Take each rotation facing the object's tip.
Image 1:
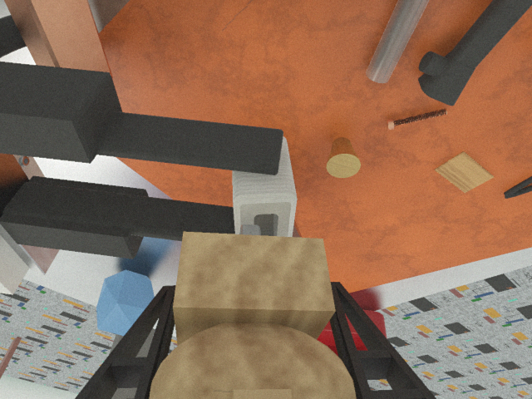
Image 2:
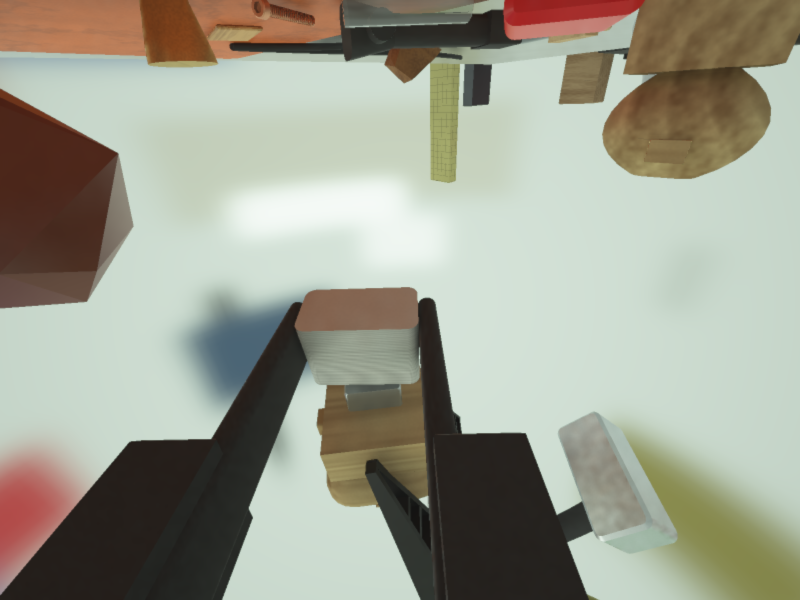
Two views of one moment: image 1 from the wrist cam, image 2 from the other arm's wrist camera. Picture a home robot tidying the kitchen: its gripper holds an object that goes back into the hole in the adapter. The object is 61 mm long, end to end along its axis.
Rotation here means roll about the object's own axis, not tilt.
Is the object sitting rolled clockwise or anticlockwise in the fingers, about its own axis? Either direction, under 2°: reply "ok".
anticlockwise
